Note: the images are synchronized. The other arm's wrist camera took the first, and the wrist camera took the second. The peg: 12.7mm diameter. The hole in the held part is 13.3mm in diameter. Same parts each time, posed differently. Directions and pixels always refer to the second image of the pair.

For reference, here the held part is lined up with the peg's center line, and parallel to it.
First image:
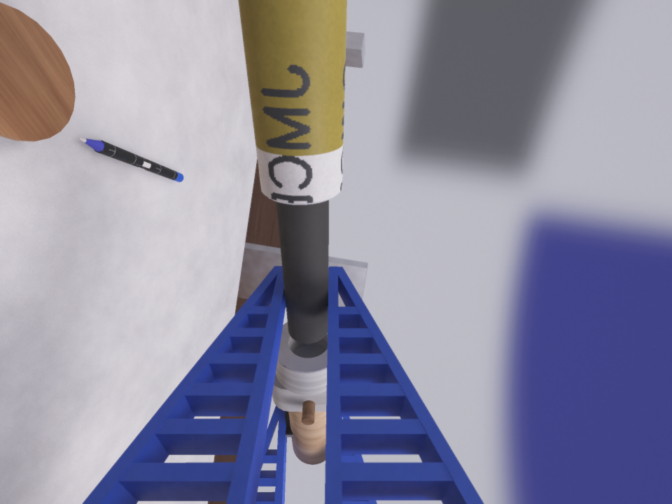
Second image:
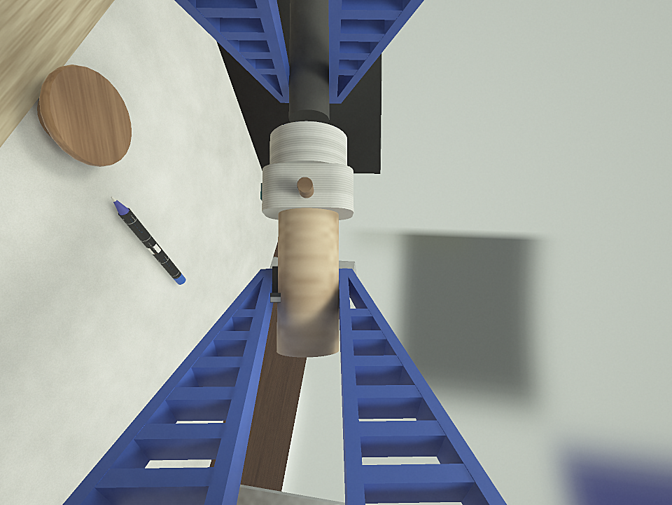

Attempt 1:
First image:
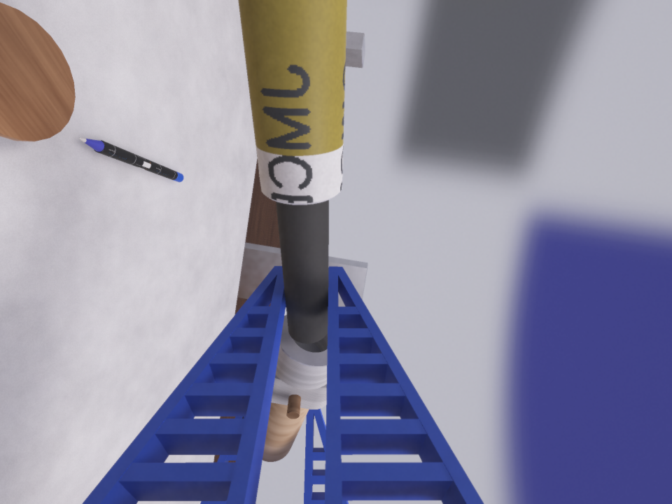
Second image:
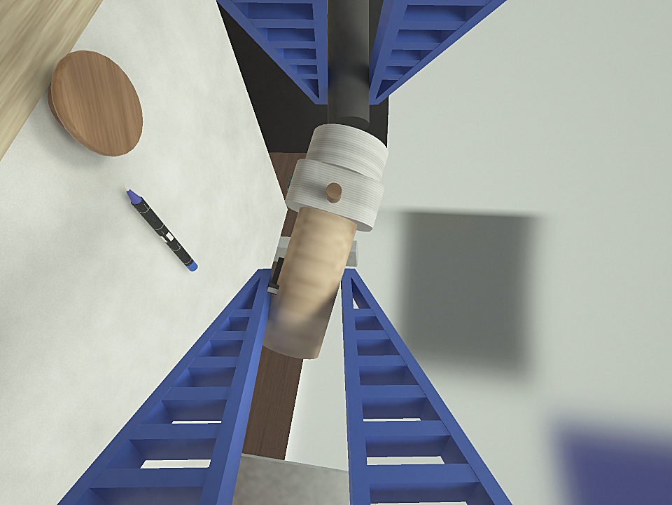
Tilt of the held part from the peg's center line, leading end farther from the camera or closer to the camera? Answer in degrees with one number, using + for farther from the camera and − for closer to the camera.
3
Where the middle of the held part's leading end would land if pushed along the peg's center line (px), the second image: (351, 127)

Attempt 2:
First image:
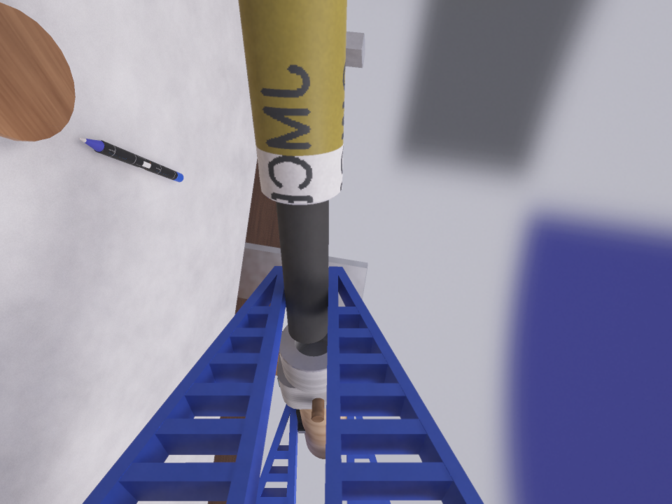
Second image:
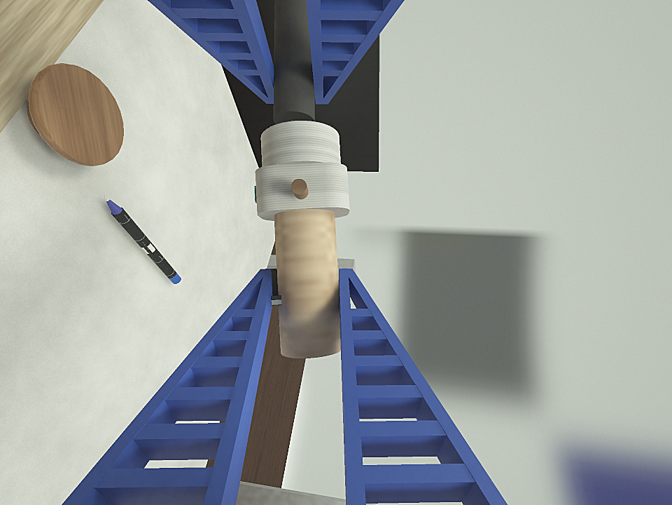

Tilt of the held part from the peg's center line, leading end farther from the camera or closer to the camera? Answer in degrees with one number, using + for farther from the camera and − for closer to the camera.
-1
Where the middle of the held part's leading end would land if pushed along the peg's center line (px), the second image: (300, 121)

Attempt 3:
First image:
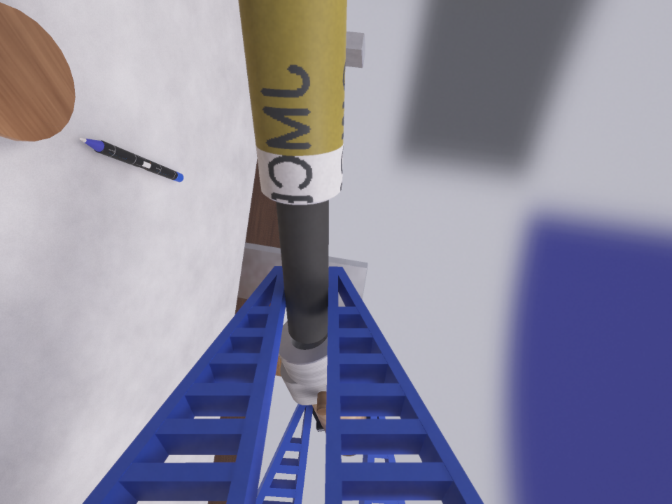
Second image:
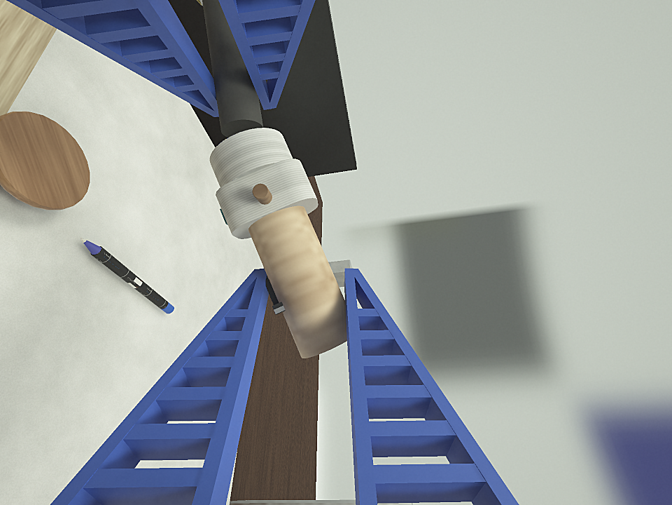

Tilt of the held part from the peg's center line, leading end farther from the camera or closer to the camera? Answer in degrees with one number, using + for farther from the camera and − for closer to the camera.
3
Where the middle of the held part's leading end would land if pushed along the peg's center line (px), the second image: (245, 134)
